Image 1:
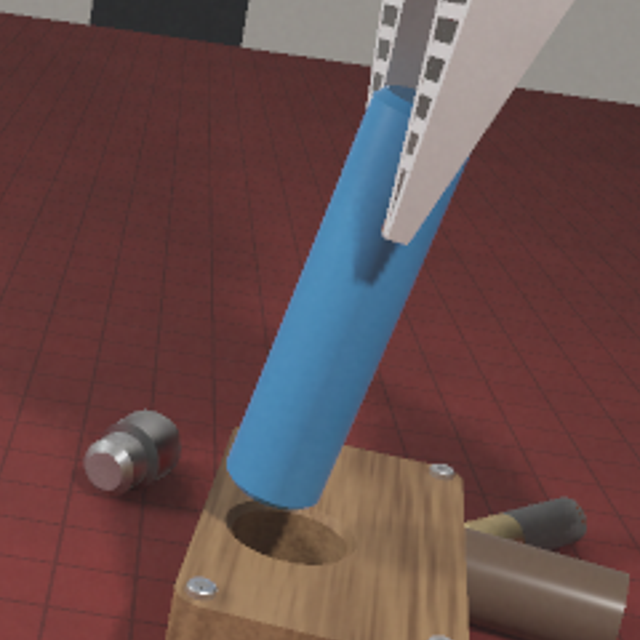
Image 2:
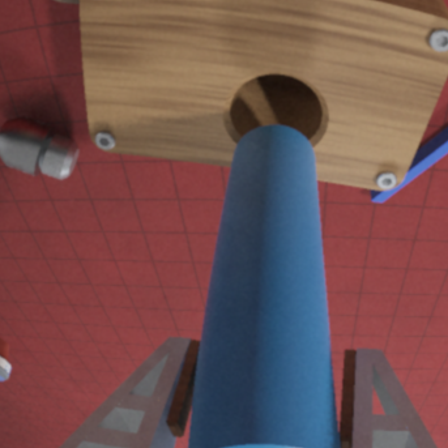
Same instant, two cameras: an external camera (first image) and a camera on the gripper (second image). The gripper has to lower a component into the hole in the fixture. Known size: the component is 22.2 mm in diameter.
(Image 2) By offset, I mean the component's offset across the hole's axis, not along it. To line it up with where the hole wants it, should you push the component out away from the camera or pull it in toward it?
Pull in
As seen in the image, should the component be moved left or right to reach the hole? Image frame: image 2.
Left
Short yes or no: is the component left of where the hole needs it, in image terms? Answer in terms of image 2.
No
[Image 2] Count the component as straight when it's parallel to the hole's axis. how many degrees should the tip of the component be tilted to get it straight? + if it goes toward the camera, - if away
+10°
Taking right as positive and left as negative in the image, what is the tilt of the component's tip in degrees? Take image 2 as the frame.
-2°
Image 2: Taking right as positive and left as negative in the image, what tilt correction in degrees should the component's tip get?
2°
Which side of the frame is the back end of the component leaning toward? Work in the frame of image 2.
Right
